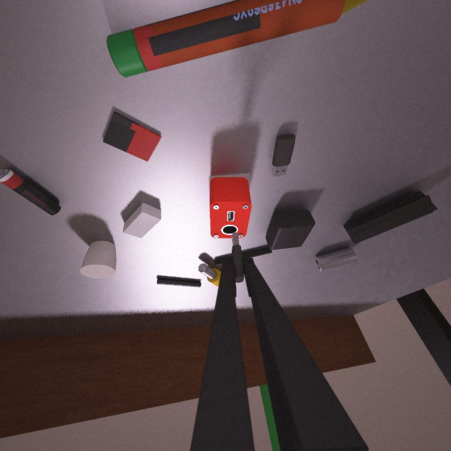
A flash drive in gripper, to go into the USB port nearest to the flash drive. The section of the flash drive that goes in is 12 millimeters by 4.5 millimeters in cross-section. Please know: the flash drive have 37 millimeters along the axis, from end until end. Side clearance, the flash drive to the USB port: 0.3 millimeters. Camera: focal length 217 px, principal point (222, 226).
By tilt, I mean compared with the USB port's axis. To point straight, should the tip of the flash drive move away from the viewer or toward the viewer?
away
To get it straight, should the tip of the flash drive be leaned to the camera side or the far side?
Lean it 4.3° to the far side.
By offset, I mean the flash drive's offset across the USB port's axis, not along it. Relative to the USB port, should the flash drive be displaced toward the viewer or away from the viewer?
Toward the viewer
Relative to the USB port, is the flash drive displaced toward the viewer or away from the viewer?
Away from the viewer
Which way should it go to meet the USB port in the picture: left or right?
Left
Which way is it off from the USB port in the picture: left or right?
Right
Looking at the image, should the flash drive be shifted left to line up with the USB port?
Yes
